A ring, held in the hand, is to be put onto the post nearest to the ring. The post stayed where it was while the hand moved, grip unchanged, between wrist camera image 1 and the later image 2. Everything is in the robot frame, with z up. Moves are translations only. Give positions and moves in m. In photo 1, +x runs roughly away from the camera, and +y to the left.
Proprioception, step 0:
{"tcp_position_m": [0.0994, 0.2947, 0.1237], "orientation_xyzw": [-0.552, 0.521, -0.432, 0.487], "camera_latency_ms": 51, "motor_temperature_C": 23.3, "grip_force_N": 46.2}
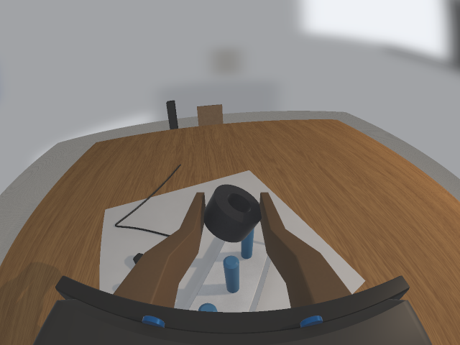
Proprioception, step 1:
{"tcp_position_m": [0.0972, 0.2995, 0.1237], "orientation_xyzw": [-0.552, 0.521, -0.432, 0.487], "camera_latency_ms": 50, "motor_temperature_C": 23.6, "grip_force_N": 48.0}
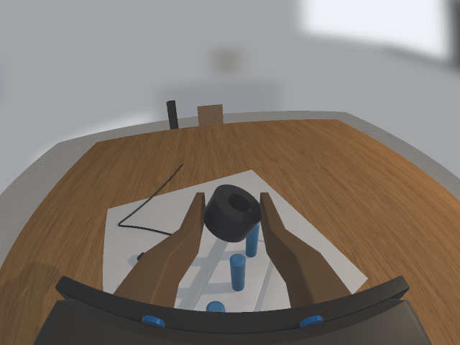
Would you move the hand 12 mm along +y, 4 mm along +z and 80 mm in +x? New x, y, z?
[0.1772, 0.3115, 0.1277]
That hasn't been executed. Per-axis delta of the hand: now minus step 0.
[-0.0022, 0.0048, 0.0000]
